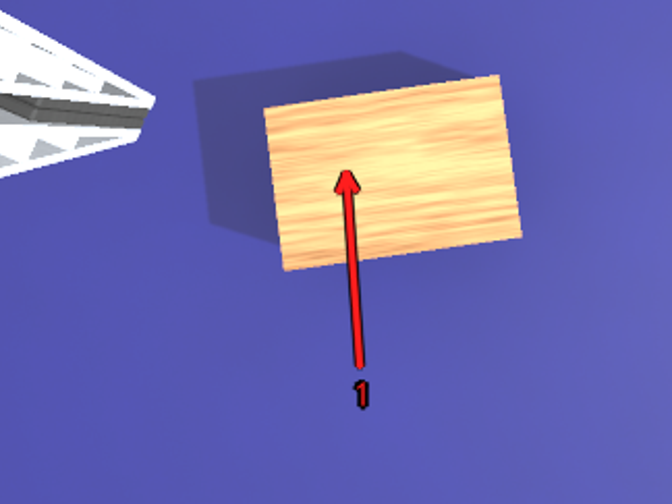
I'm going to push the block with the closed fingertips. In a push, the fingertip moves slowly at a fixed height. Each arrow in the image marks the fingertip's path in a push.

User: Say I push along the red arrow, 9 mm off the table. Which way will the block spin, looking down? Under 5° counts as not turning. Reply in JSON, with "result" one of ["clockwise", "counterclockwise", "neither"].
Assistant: {"result": "clockwise"}
